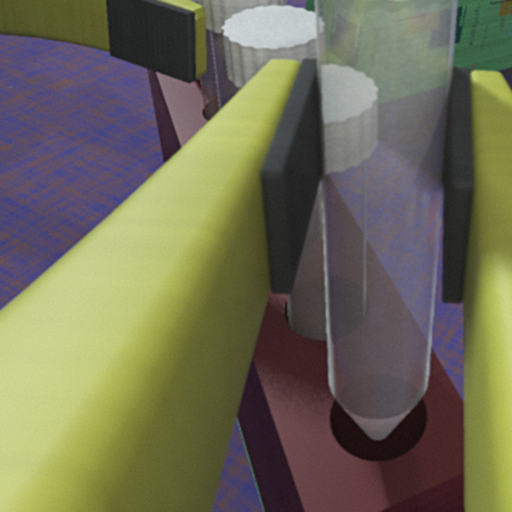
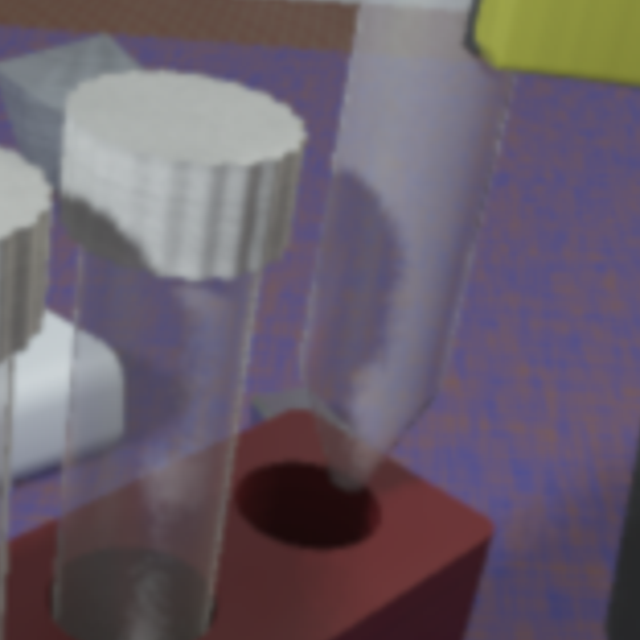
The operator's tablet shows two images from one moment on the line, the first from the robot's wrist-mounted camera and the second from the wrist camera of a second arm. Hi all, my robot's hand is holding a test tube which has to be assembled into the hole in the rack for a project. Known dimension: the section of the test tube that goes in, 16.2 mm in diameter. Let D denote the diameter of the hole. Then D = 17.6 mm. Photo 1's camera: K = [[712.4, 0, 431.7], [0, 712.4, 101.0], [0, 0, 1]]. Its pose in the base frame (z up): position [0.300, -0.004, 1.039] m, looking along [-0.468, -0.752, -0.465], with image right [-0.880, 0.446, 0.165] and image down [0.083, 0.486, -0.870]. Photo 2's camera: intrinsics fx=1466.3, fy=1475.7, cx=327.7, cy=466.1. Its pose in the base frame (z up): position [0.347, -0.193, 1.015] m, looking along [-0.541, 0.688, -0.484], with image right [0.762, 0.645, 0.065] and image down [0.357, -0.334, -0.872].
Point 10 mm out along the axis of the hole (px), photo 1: (379,379)
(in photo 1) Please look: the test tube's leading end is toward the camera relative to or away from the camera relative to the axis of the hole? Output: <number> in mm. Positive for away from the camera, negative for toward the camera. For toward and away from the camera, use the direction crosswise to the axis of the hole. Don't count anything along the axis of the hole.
-4.8
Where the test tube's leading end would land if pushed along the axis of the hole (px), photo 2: (344,499)
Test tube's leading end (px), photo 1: (377,429)
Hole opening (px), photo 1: (378,415)
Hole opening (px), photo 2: (308,504)
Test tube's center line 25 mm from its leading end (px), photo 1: (379,330)
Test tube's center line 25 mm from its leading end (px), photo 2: (387,289)
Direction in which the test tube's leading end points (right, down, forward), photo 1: [-0.05, 0.85, 0.52]
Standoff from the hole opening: 2.9 mm
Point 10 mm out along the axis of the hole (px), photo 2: (321,432)
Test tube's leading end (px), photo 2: (348,479)
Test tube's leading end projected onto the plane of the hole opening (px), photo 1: (377,439)
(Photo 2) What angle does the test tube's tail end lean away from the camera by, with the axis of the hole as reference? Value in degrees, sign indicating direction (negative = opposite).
0
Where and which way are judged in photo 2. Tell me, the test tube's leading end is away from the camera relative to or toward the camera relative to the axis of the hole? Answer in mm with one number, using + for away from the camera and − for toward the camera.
+2.4
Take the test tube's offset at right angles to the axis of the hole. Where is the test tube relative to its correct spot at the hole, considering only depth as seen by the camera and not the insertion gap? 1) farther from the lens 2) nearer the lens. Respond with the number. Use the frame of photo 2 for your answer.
1
